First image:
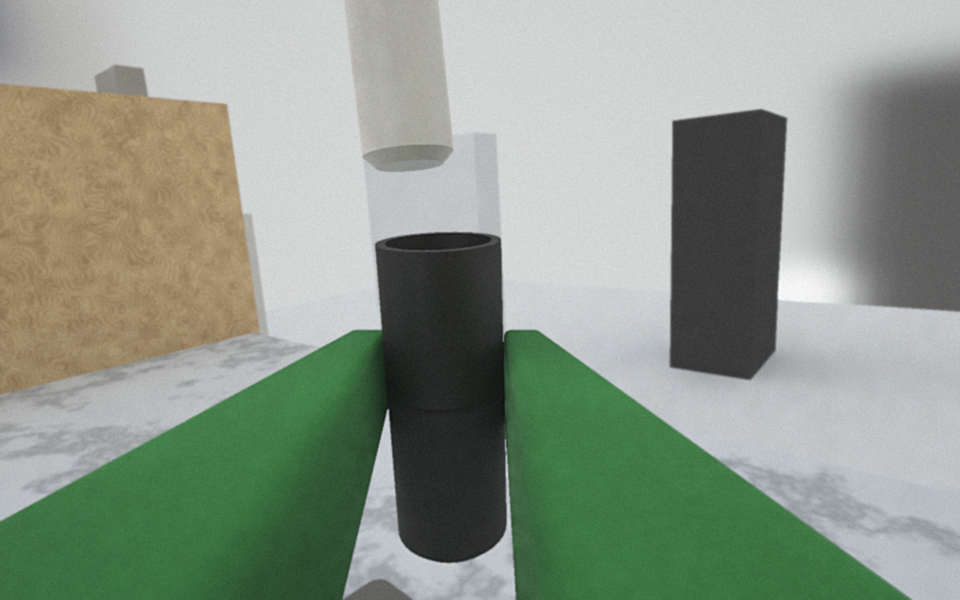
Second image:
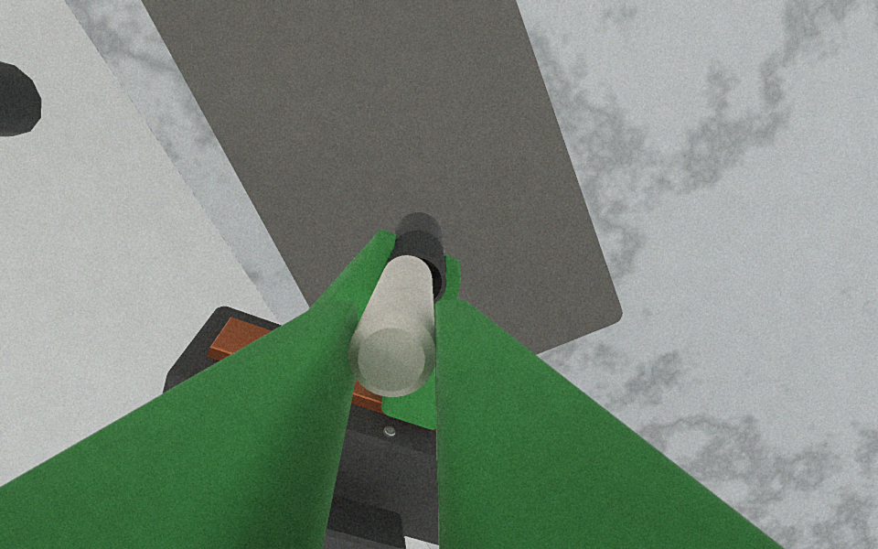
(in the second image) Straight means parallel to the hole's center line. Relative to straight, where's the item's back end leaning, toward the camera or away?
It's leaning toward the camera.
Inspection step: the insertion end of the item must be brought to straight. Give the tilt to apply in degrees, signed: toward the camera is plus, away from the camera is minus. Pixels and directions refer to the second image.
10°
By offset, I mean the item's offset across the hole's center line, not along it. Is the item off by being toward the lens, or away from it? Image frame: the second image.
Toward the lens, 5.9 mm.
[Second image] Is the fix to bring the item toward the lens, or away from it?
Away from the lens, 5.9 mm.
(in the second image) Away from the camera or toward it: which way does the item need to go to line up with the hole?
away
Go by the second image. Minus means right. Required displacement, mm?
-2.9 mm
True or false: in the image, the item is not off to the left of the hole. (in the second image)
False
